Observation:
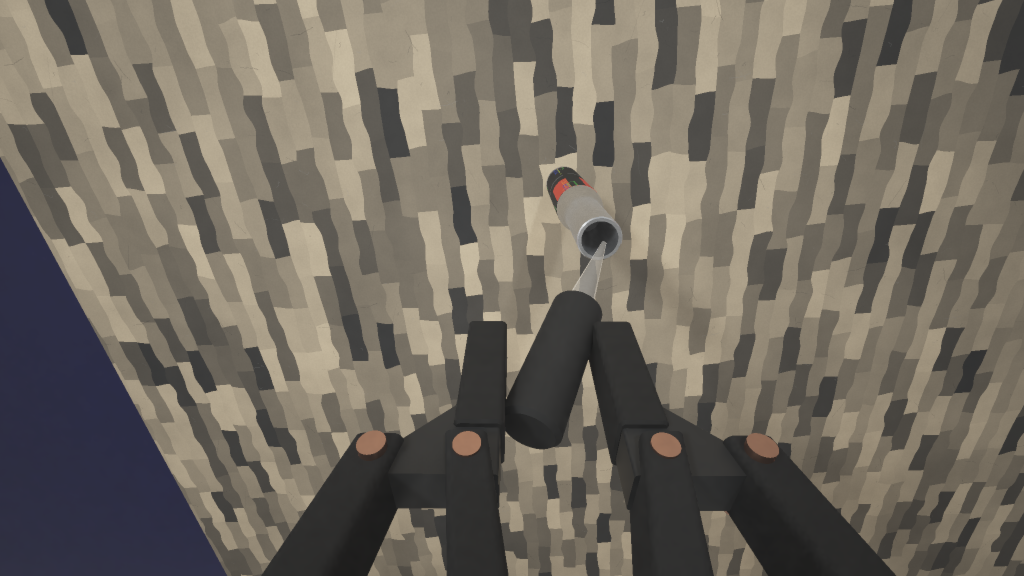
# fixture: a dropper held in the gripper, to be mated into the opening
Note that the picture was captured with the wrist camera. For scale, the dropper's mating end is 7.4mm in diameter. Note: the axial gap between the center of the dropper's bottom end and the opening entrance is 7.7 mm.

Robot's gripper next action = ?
Tilt the dropper's back end 21° to the right and 16° toward the top of the picture, pivoting on its tip. Then guide it straight in.
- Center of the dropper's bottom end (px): (603, 243)
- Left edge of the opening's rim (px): (581, 239)
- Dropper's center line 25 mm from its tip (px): (584, 292)
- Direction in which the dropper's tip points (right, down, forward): [0.37, -0.60, 0.71]
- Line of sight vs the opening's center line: 20°
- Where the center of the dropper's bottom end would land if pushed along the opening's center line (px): (599, 236)
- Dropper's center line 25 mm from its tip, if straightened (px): (623, 271)
